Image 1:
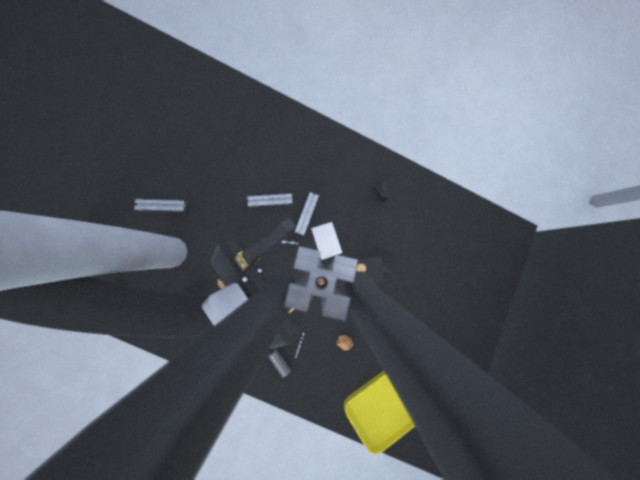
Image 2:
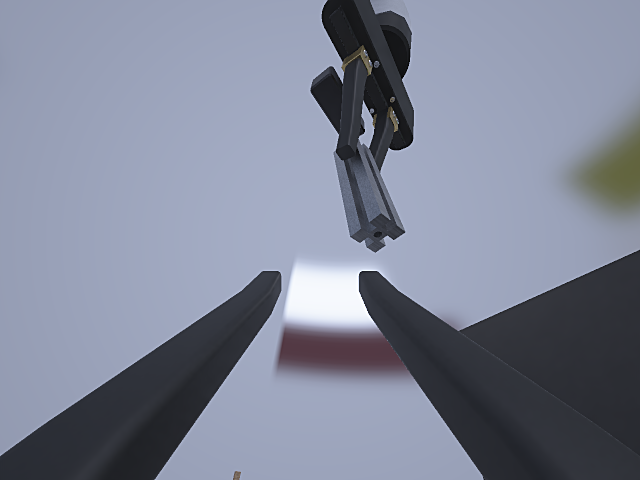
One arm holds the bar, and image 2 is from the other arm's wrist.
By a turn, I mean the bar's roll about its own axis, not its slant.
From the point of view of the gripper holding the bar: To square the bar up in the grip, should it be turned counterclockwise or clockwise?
Counterclockwise
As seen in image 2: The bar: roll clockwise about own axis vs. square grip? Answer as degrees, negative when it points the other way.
-12.9
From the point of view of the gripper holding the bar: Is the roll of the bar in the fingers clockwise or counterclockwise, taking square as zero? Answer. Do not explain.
Clockwise
